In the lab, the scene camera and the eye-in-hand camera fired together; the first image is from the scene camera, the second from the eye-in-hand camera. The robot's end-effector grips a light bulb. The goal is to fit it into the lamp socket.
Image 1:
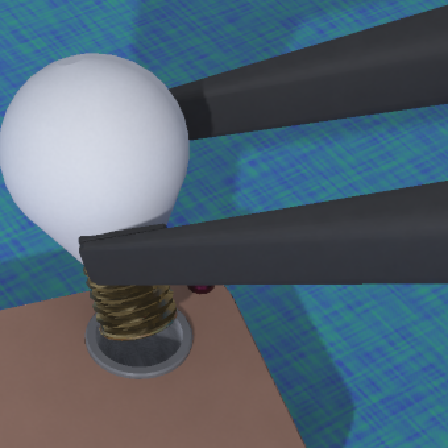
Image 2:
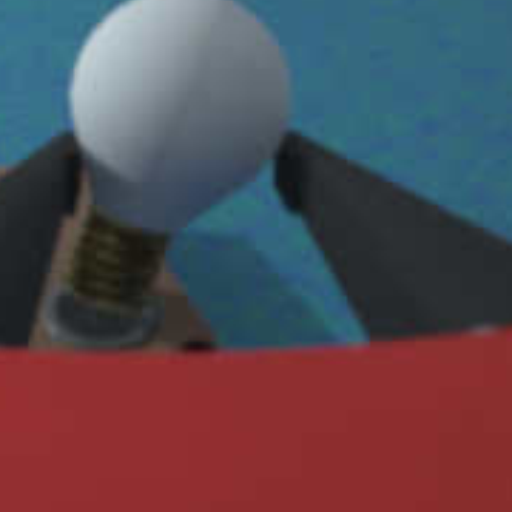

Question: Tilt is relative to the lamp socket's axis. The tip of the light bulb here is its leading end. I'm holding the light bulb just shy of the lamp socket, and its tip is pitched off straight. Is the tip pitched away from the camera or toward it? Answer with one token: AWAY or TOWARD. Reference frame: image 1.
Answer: TOWARD
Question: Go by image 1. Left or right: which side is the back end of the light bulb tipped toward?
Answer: Left
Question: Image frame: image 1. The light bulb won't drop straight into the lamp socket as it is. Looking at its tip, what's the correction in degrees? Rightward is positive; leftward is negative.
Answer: -14°
